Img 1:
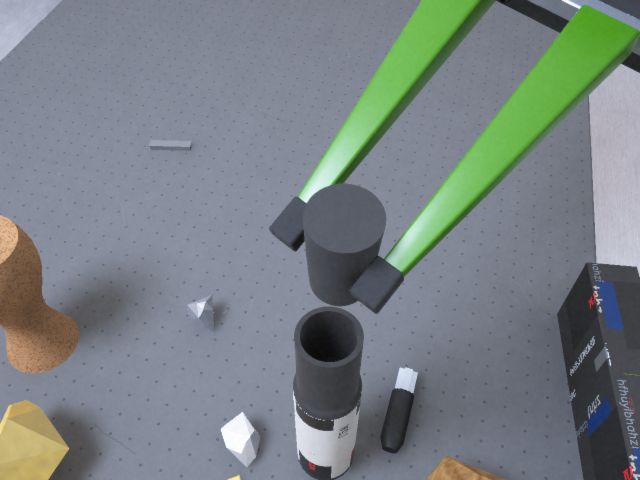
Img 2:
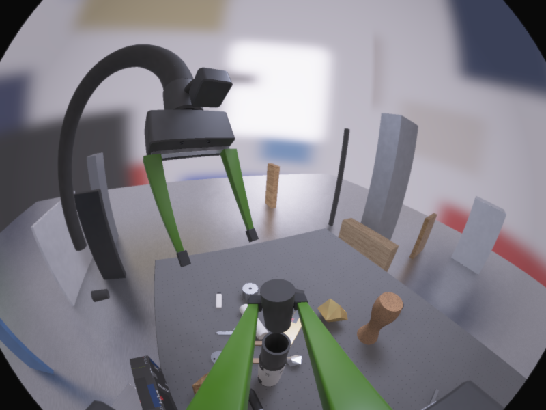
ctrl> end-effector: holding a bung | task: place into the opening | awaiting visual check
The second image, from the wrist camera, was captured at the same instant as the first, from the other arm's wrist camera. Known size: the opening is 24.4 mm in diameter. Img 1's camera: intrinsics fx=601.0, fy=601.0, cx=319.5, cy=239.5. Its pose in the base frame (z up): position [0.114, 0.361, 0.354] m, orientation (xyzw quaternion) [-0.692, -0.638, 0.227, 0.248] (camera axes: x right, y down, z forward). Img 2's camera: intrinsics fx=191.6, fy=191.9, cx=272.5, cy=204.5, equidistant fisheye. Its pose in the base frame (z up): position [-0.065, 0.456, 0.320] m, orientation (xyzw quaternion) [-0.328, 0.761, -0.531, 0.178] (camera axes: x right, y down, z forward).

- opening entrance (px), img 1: x=329, y=335
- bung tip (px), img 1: x=339, y=278
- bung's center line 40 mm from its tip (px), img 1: x=344, y=218
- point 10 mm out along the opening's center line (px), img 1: x=329, y=323
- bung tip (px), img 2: x=277, y=323
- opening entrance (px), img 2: x=276, y=342
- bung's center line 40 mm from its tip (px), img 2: x=277, y=290
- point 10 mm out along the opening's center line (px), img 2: x=277, y=338
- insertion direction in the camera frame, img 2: [-0.08, 0.92, 0.37]
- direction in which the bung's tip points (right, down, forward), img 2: [0.02, 0.96, 0.28]
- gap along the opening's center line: 41.3 mm
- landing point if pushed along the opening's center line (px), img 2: x=274, y=344
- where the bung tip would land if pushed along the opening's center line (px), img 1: x=336, y=336
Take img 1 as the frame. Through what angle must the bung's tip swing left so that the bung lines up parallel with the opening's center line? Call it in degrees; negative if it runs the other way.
-0.9
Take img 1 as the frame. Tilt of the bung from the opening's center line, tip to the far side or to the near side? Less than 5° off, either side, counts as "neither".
far side
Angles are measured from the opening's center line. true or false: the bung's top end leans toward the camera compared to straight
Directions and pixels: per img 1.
true
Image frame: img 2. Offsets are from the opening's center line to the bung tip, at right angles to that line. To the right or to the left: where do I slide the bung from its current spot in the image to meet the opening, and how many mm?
To the right, 2.3 mm
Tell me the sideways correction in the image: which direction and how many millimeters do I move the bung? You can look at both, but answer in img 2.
Right, 2.3 mm
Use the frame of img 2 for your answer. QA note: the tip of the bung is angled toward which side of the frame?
Right
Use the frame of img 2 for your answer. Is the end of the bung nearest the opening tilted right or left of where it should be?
right
